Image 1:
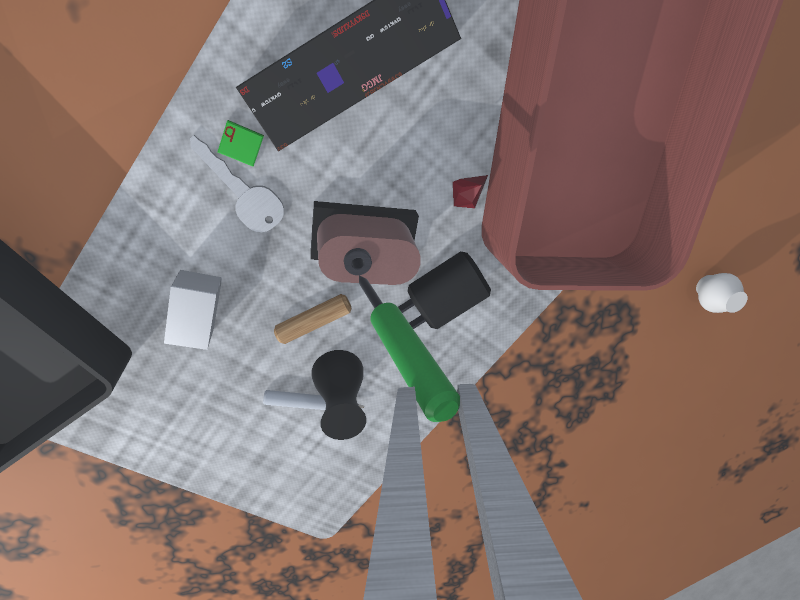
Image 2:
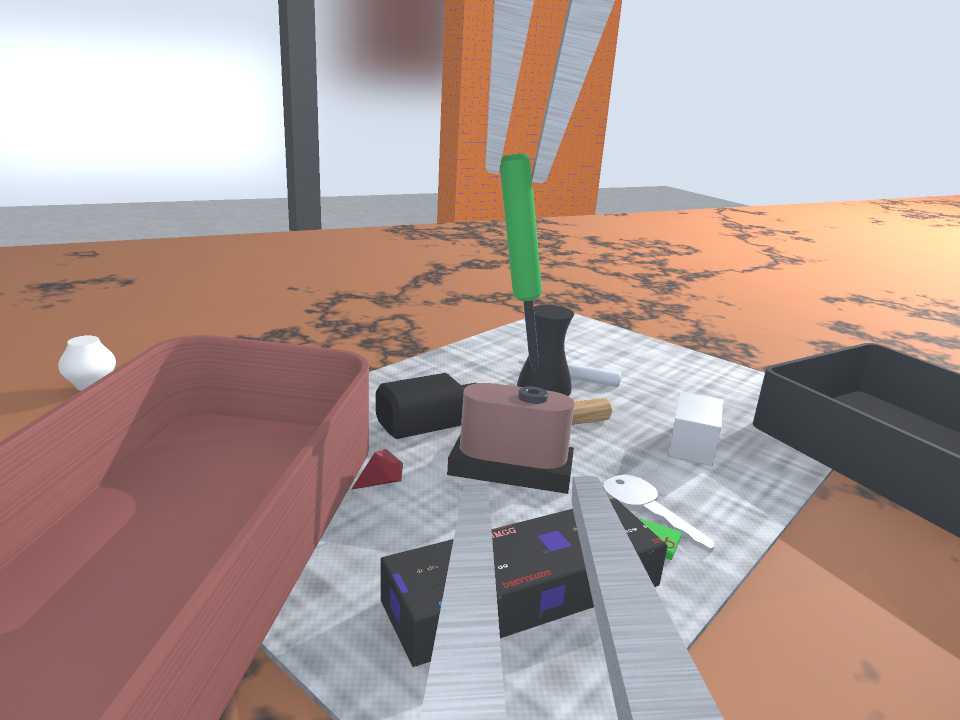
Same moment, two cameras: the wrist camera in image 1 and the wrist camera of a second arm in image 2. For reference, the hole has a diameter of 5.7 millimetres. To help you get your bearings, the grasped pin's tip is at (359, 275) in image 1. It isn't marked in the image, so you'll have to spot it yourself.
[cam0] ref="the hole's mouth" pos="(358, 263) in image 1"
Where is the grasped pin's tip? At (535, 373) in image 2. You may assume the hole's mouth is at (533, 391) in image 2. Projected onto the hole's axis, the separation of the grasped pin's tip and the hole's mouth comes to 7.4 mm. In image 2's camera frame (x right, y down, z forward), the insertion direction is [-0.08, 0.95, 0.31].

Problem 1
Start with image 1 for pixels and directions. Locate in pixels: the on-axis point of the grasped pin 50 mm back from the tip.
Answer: (397, 335)
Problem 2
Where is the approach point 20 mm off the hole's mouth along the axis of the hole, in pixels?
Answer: (362, 284)
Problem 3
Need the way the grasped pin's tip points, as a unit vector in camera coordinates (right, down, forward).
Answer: [-0.35, -0.49, 0.80]
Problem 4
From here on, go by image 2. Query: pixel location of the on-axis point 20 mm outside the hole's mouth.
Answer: (538, 347)
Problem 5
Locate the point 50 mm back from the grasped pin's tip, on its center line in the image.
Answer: (524, 260)
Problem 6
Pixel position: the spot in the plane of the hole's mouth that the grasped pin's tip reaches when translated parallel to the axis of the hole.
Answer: (533, 389)
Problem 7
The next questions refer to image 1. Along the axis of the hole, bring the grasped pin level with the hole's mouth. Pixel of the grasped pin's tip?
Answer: (357, 268)
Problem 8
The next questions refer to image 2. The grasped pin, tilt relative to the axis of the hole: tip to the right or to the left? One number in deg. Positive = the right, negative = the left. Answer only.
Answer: 11
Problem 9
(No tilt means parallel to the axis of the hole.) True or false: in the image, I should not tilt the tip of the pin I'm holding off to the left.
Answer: False
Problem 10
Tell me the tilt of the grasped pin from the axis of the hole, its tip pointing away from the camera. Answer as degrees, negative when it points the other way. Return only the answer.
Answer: 1
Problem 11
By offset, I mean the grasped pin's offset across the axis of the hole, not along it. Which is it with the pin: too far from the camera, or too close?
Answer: Too far from the camera, 2.5 mm.
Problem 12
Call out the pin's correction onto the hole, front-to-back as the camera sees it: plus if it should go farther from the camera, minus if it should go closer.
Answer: -2.5 mm
